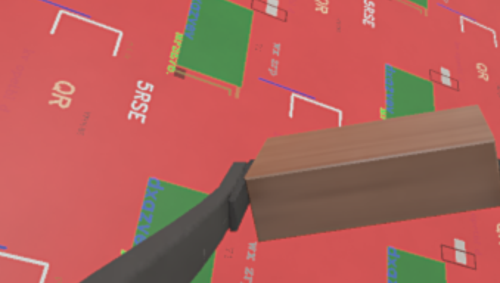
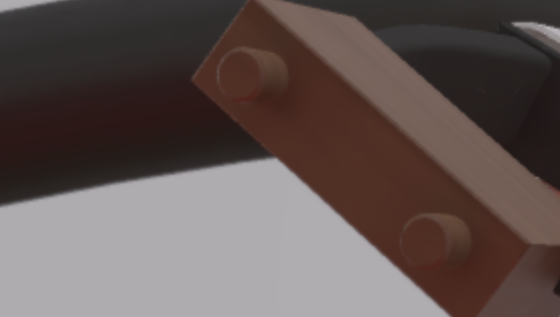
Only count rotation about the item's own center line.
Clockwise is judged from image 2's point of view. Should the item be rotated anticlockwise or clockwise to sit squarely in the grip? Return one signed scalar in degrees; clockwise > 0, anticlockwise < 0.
-9
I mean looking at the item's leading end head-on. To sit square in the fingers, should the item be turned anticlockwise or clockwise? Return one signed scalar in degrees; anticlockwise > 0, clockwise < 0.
9
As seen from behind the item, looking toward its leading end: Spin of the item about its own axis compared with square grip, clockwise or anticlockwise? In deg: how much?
Anticlockwise, 9°
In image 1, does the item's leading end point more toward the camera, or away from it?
Away
